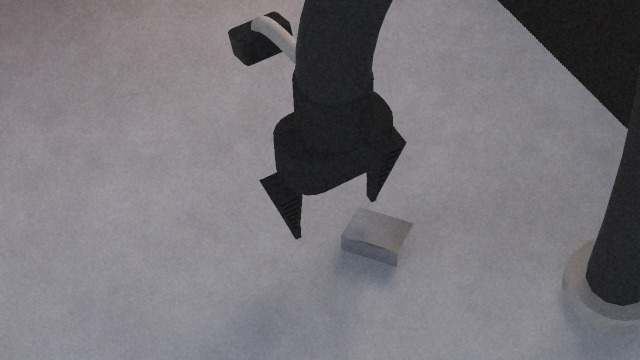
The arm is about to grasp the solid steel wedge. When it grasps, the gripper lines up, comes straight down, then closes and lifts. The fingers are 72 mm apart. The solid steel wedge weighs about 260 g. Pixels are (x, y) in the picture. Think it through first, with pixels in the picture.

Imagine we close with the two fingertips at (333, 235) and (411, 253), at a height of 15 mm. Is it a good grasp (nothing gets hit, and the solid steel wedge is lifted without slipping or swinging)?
Way in: clear.
The fingers overlap it by 8 mm from their tips.
Width at the pads: 53 mm
Once gripped, the pads press on it head-on.
Weight: about 260 g
Center of mass: (375, 237), 12 mm horizontally from the middle of where it's gripped
The pads can hold that.
Answer: Yes.
